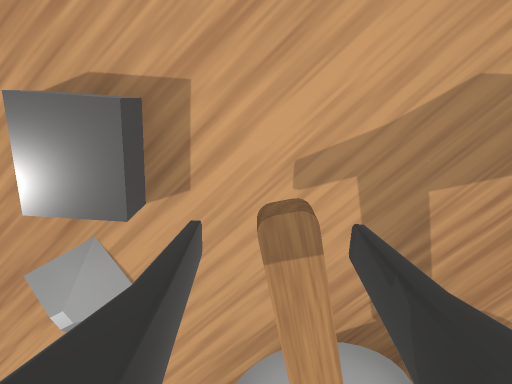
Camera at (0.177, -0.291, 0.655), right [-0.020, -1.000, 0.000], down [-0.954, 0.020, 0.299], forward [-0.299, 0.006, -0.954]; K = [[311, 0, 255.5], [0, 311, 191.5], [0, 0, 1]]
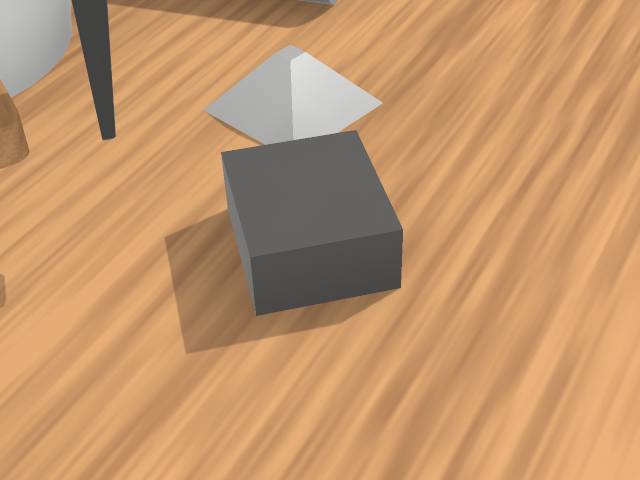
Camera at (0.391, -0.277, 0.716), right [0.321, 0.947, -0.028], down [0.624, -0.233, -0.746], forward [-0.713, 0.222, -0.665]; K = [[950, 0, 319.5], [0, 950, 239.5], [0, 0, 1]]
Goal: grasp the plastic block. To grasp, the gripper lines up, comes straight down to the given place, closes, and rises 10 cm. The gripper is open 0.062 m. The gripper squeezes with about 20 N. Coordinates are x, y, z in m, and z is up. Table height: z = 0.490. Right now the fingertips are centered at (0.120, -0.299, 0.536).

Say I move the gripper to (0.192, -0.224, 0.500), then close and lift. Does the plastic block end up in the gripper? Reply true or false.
false

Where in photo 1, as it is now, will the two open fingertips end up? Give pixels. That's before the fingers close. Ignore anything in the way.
(41, 63) and (176, 67)

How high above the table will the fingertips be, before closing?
0.010 m
